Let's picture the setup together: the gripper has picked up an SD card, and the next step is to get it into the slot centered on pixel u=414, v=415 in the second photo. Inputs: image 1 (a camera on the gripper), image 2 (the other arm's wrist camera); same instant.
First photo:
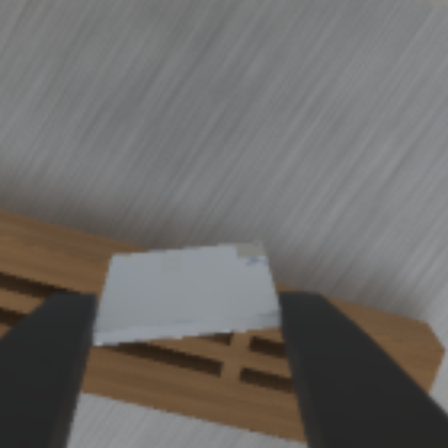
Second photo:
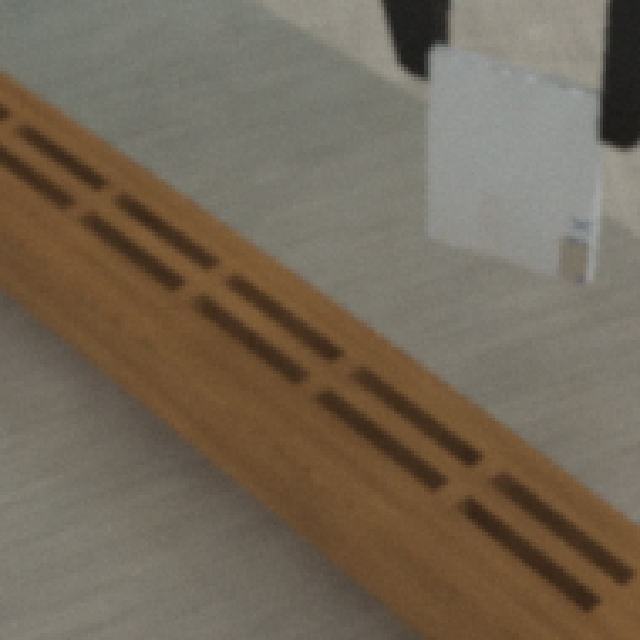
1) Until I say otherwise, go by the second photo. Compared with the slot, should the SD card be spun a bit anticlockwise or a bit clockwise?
clockwise
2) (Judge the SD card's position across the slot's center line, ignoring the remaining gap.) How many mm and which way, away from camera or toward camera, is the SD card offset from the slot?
14 mm away from the camera.
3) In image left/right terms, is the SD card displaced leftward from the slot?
No
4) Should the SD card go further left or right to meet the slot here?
left
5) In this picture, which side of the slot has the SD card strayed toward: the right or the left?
It has strayed toward the right.
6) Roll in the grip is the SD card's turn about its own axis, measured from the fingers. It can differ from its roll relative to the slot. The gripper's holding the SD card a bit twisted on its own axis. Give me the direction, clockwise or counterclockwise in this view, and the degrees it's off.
Counterclockwise, 6°
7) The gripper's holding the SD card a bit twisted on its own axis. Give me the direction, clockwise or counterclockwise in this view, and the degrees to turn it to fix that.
Clockwise, 6°
